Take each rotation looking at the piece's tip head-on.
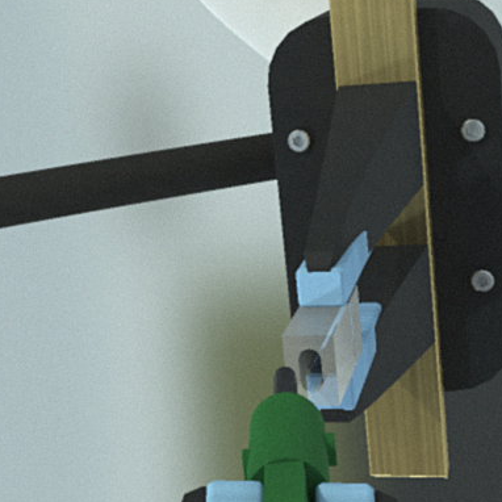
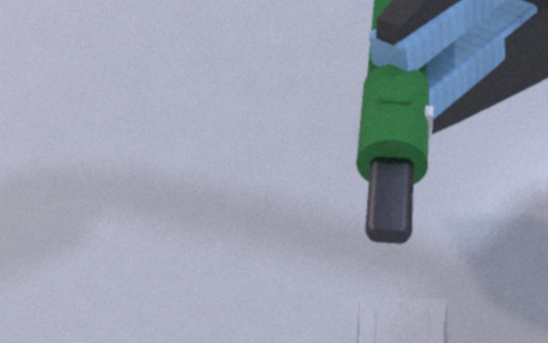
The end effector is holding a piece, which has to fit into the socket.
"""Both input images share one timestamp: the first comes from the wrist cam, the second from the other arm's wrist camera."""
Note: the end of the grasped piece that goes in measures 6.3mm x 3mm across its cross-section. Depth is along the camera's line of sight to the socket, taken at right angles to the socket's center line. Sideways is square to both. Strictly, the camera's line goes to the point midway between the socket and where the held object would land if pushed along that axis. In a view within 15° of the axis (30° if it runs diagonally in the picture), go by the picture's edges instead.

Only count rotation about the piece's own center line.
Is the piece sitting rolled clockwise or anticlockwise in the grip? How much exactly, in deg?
clockwise, 8°
